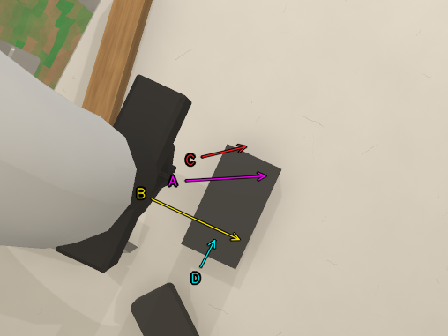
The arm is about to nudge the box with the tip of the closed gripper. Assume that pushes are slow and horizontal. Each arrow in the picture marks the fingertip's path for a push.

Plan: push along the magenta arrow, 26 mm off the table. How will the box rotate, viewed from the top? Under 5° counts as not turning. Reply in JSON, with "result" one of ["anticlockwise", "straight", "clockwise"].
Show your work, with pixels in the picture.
The push goes from (186, 180) to (265, 176).
In the picture, it goes mostly right.
The center of mass is at (232, 204).
The push's line passes above the center of mass.
Pushing right, above the center of mass, turns it clockwise.
Answer: {"result": "clockwise"}
